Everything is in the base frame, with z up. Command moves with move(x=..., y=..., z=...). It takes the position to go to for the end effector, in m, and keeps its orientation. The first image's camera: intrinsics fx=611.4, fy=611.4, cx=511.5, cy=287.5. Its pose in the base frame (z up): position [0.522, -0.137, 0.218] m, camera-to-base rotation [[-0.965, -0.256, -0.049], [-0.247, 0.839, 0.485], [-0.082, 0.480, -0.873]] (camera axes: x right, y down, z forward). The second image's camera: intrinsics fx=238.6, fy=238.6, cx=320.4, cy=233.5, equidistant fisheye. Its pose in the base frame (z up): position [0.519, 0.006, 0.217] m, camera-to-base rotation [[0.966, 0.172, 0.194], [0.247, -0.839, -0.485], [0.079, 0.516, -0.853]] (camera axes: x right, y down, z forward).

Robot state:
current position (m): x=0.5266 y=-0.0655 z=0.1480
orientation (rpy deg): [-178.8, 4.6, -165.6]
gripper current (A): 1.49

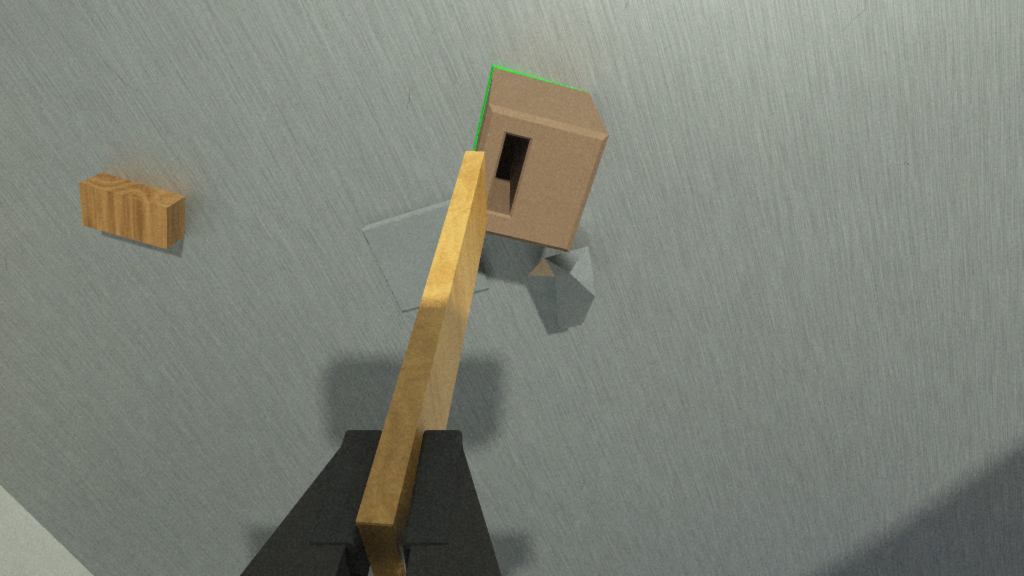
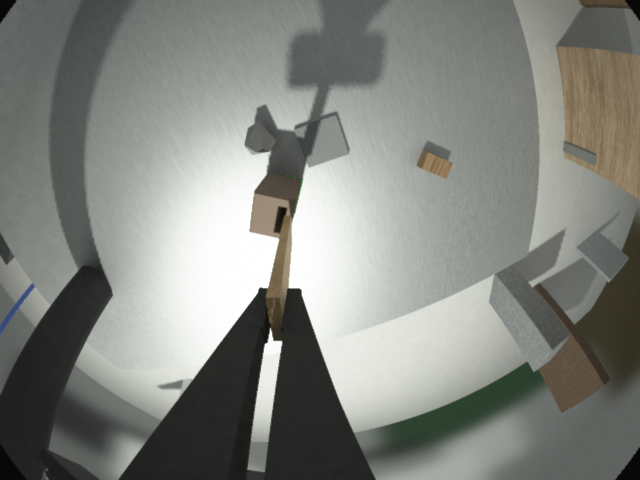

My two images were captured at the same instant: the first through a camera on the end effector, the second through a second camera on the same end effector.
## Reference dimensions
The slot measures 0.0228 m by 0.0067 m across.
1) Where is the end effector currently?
x=0.5266 y=-0.0655 z=0.1480
